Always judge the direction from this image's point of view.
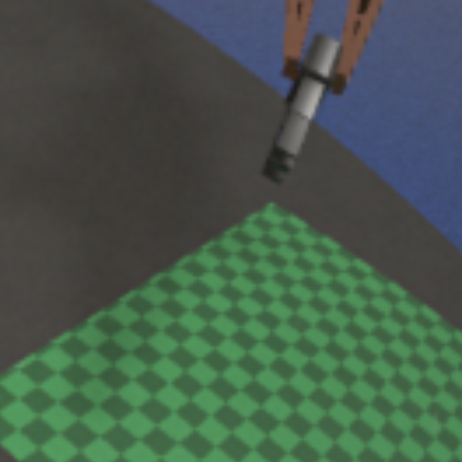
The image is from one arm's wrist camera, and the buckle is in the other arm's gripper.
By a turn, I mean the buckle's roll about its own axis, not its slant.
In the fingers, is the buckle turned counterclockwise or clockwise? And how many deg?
9° clockwise
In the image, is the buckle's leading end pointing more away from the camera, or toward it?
Toward
